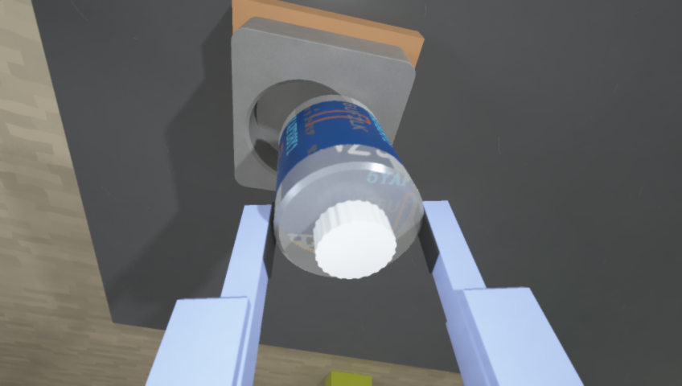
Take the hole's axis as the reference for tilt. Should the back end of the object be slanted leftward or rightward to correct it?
It should be slanted leftward.

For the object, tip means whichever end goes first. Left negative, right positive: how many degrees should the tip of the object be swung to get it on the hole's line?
7°

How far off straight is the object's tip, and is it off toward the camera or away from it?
4°, away from the camera

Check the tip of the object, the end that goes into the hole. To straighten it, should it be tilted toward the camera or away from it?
Toward the camera

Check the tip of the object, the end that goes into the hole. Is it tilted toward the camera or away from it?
Away from it

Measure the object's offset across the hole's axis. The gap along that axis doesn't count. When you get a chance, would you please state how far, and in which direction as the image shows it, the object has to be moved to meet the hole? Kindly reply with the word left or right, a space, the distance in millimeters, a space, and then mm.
left 17.4 mm

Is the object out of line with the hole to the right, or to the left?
right

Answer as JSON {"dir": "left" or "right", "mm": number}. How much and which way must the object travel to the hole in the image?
{"dir": "left", "mm": 17.4}
